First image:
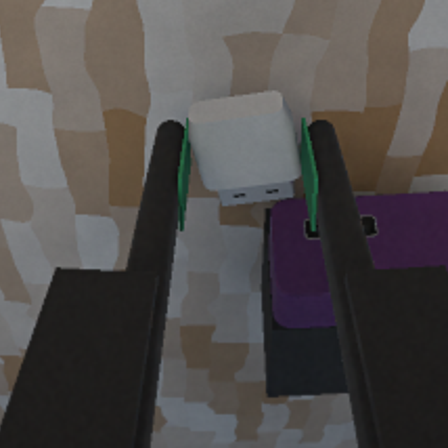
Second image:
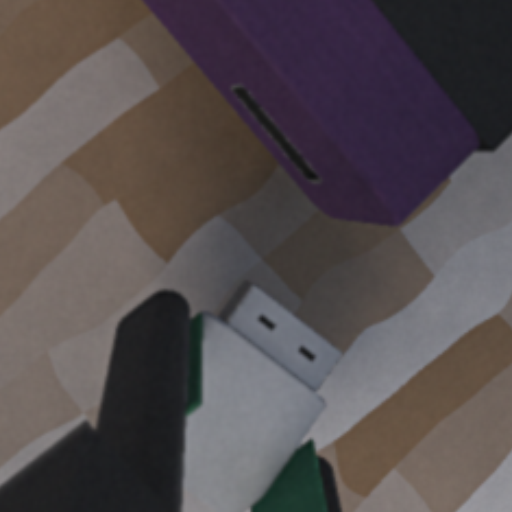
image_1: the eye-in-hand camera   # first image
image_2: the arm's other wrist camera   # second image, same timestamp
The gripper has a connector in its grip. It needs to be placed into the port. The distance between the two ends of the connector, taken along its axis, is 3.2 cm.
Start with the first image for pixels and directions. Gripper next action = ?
Tilt the connector's back end 11° right, pivoting on its tip. Move the connector 23.7 mm right and 4.7 mm to the far side. Then slide it straight in.
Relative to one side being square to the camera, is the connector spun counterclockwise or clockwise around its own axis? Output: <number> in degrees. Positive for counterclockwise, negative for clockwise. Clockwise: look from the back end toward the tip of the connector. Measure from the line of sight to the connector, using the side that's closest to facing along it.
-10
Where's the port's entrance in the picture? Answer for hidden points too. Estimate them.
(340, 227)
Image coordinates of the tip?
(258, 193)
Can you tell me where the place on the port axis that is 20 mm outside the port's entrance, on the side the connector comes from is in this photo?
(348, 182)
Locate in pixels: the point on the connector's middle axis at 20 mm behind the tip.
(244, 142)
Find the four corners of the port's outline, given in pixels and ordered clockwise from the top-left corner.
(304, 219), (373, 216), (377, 234), (306, 238)
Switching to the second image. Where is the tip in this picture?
(294, 316)
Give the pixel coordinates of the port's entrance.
(276, 134)
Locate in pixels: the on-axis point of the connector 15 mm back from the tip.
(240, 391)
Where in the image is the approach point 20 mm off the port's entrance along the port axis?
(188, 216)
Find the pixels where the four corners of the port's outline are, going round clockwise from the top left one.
(231, 88), (242, 85), (321, 180), (307, 180)
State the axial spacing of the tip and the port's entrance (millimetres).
17.6
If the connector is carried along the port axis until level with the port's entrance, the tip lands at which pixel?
(368, 243)
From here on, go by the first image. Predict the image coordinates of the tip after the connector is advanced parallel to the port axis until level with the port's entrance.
(256, 232)
